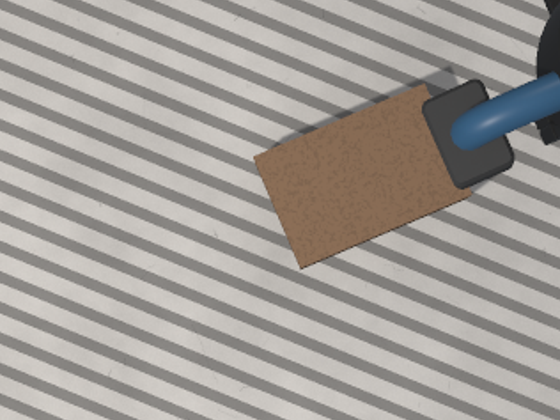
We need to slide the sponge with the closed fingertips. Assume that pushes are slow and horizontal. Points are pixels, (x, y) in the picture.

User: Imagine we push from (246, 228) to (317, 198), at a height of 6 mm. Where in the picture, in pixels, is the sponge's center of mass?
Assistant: (361, 178)

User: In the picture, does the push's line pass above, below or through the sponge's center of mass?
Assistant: Through it

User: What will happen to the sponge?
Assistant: It slides along with almost no turn.
